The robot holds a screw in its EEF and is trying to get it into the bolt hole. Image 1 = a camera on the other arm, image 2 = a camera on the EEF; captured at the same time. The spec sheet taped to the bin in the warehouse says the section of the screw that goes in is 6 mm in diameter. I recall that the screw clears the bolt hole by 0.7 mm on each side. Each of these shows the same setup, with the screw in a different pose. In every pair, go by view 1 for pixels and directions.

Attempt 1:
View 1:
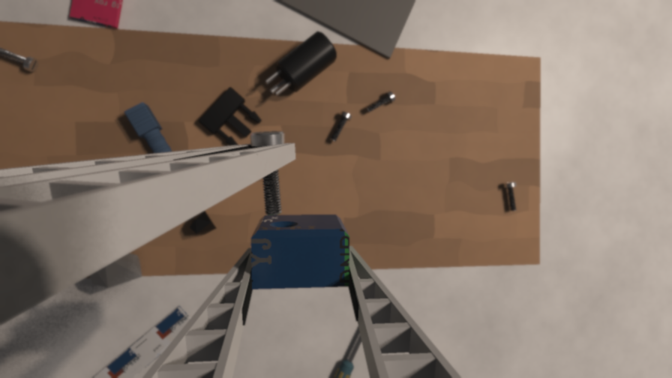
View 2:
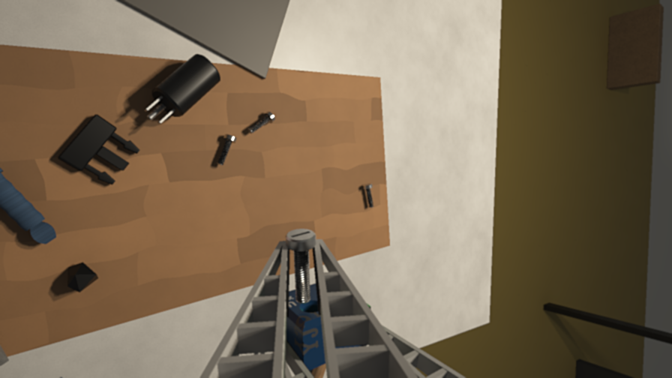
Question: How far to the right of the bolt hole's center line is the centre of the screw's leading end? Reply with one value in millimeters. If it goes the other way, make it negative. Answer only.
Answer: -3.6
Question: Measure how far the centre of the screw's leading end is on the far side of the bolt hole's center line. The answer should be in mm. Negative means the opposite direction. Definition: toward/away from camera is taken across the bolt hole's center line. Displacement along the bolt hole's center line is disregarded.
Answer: 0.8
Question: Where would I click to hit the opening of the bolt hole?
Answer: [284, 224]

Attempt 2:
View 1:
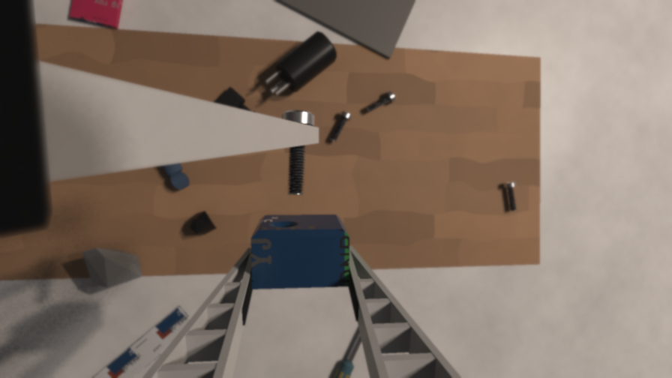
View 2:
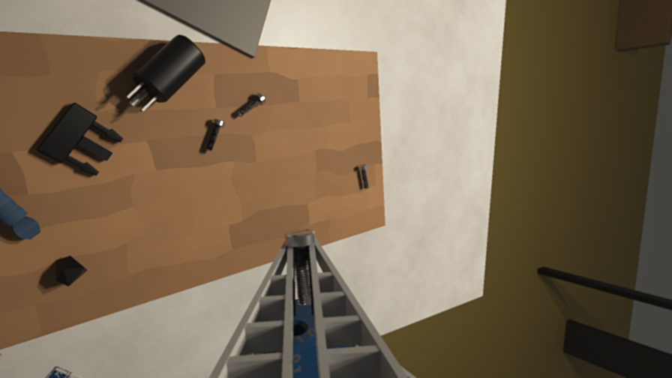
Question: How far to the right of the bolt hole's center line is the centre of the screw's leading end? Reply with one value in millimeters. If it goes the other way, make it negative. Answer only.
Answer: 4.0
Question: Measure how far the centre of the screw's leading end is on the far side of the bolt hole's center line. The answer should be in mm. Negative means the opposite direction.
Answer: -1.5
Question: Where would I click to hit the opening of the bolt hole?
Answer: [284, 224]
